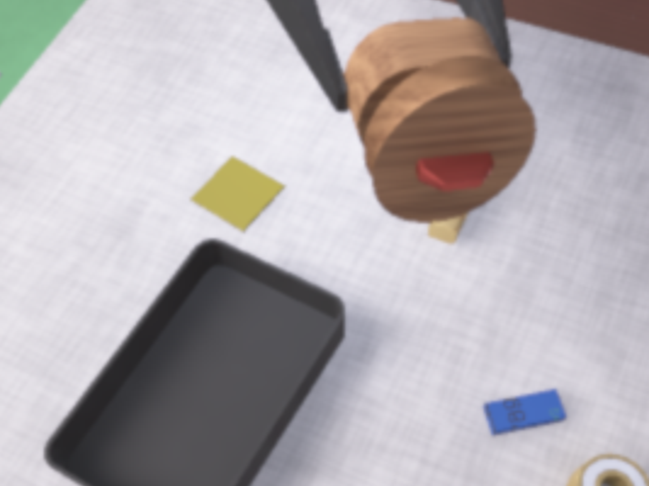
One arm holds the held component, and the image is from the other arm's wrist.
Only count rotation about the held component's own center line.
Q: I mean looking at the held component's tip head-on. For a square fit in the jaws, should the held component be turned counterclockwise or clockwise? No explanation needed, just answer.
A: Counterclockwise
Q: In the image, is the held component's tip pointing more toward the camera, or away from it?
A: Toward
